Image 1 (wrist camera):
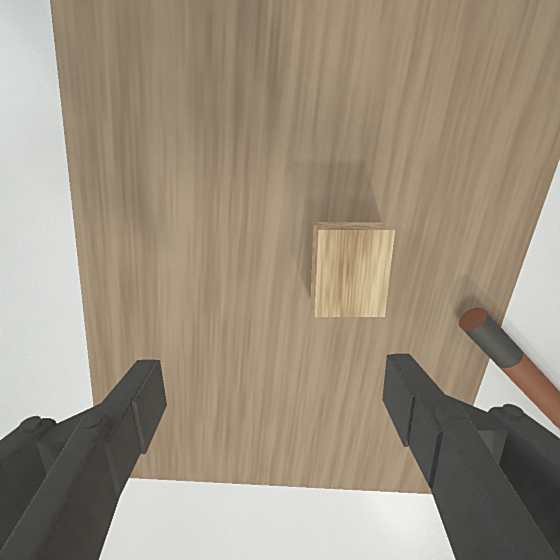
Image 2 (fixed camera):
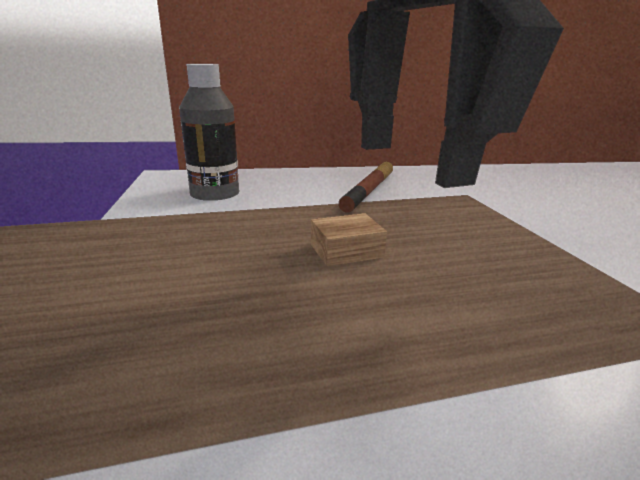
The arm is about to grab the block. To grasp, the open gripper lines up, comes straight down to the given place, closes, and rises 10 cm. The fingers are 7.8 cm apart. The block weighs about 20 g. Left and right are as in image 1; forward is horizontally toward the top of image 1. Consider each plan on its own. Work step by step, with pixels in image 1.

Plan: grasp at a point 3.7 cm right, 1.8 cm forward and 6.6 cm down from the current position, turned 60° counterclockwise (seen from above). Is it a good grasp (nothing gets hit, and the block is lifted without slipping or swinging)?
Open fingertips: [305, 331] and [386, 207]
Their height above the table: 0.9 cm
Way in: clear.
The fingers overlap it by 1.2 cm from their tips.
Width at the pads: 5.6 cm
Once gripped, the pads press on it head-on.
Weight: about 20 g
Center of mass: [348, 269], 0.1 cm horizontally from the middle of where it's gripped
The pads can hold that.
Answer: Yes

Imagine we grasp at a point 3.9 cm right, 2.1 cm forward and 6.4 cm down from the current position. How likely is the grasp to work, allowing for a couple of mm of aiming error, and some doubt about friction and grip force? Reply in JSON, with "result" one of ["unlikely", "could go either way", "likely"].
Open fingertips: [273, 270] and [424, 267]
Their height above the table: 1.1 cm
Way in: clear.
The fingers overlap it by 1.0 cm from their tips.
Width at the pads: 3.5 cm
Once gripped, the pads press on it head-on.
Weight: about 20 g
Center of mass: [348, 269], 0.0 cm horizontally from the middle of where it's gripped
The pads can hold that.
Answer: {"result": "likely"}

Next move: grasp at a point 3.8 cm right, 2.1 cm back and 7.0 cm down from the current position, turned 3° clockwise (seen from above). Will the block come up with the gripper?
Open fingertips: [273, 333] and [408, 337]
Their height above the table: 0.6 cm
Way in: clear.
Between the pads: nothing. They close 0.9 cm to the side of it.
Answer: No

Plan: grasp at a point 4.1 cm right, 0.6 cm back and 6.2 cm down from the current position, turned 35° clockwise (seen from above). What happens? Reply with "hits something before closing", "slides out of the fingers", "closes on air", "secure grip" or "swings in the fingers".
Open fingertips: [291, 280] and [406, 353]
Their height above the table: 1.4 cm
Way in: clear.
The fingers overlap it by 0.7 cm from their tips.
They meet a corner or a slope.
That's too steep for friction to hold.
Answer: slides out of the fingers

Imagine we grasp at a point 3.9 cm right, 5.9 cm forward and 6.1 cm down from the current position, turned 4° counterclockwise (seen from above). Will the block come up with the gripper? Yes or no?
Open fingertips: [273, 200] and [440, 186]
Their height above the table: 1.5 cm
Way in: clear.
Between the pads: nothing. They close 0.5 cm to the side of it.
Answer: No

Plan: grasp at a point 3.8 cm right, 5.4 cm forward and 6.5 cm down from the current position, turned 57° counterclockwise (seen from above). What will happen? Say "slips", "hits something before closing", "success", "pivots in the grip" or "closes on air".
Open fingertips: [307, 268] and [402, 129]
Their height above the table: 1.0 cm
Way in: a finger hits the block at [316, 279].
Answer: hits something before closing

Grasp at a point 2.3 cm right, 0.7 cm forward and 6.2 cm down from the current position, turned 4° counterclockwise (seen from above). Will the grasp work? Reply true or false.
Open fingertips: [244, 301] and [392, 288]
Their height above the table: 1.3 cm
Way in: clear.
The fingers overlap it by 0.8 cm from their tips.
Width at the pads: 3.7 cm
Once gripped, the pads press on it head-on.
Weight: about 20 g
Center of mass: [348, 269], 1.3 cm horizontally from the middle of where it's gripped
The pads can hold that.
Answer: true
